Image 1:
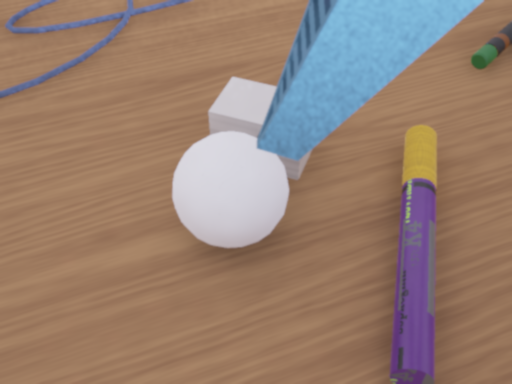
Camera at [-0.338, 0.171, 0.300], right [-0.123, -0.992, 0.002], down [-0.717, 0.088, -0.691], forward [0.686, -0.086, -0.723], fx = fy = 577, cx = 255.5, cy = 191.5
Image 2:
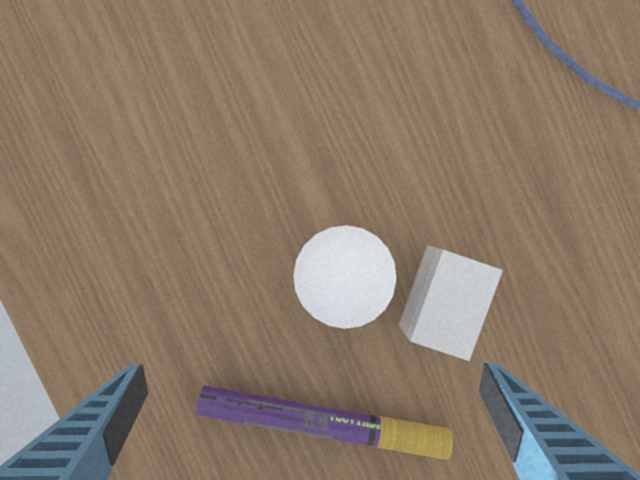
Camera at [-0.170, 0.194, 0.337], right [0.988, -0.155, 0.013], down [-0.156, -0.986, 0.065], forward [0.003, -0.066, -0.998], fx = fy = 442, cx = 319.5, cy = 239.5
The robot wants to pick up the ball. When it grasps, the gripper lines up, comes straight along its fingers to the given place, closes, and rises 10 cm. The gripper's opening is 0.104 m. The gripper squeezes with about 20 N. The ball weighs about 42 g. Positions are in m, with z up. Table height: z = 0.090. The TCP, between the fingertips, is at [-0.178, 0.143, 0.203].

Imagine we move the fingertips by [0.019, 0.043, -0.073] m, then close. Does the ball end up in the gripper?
No.

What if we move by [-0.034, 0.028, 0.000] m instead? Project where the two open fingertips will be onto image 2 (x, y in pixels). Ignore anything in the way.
[19, 308] and [360, 307]

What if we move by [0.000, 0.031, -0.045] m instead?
[174, 262] and [429, 262]

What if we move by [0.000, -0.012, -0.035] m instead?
[185, 373] and [450, 372]

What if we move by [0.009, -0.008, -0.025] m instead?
[199, 371] and [481, 369]

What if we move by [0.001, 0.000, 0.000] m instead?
[149, 378] and [483, 376]
